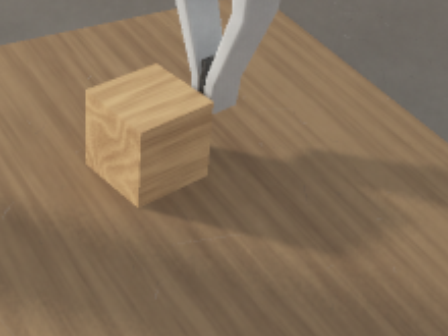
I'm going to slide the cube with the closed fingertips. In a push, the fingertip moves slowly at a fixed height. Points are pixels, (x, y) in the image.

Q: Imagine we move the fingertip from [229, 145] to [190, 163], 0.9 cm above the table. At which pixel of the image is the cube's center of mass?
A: [147, 133]

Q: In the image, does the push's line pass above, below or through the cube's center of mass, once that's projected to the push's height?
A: Below it

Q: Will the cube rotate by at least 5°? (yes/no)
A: yes
